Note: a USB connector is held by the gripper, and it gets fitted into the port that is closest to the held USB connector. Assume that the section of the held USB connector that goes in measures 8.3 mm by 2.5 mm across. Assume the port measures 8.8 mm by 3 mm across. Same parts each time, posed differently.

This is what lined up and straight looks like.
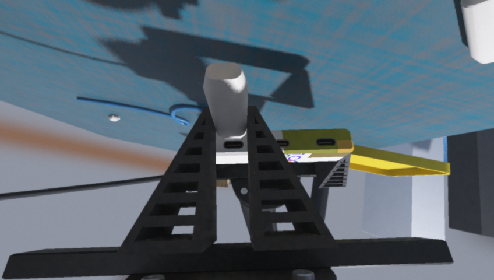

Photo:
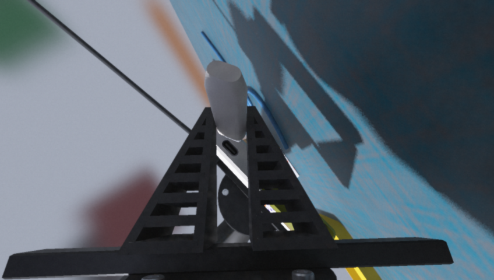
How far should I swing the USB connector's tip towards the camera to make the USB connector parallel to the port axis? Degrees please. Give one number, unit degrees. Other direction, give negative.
0

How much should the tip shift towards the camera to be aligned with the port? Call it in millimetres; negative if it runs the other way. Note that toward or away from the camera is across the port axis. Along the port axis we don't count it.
+1.4

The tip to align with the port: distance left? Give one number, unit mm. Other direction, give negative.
+1.8

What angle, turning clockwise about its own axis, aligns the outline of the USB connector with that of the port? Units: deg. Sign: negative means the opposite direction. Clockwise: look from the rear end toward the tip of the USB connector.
+23
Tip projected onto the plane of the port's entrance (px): x=233, y=144

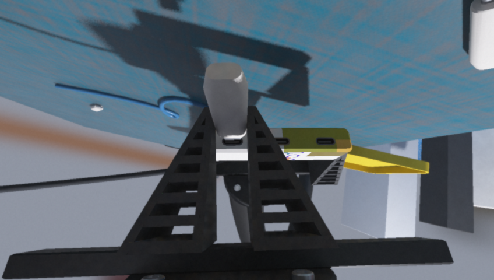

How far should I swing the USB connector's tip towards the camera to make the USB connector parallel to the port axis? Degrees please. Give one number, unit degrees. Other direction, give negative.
-1

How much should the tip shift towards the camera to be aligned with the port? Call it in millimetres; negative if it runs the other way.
-0.1

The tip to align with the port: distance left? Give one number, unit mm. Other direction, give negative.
-0.1

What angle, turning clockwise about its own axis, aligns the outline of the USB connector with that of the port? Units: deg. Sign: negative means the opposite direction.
0
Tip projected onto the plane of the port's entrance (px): x=232, y=141

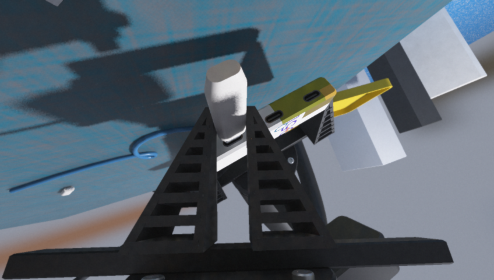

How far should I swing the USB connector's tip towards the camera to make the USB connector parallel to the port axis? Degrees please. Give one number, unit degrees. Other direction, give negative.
0

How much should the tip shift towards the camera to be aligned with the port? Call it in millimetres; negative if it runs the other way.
0.0

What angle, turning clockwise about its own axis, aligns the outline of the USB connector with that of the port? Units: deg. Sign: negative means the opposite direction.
0
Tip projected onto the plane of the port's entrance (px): x=232, y=139

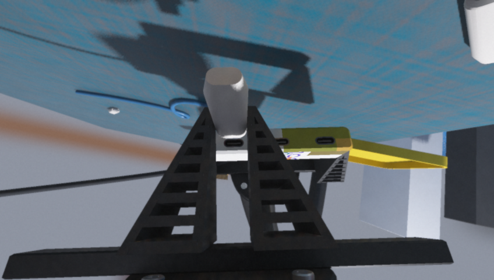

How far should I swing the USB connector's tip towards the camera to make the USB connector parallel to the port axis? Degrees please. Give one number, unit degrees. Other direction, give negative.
0

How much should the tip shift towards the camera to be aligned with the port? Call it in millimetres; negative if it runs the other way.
0.0

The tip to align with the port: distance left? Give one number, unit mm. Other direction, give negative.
-0.1

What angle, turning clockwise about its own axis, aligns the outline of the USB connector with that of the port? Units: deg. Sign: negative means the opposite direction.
0
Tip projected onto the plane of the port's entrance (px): x=233, y=143
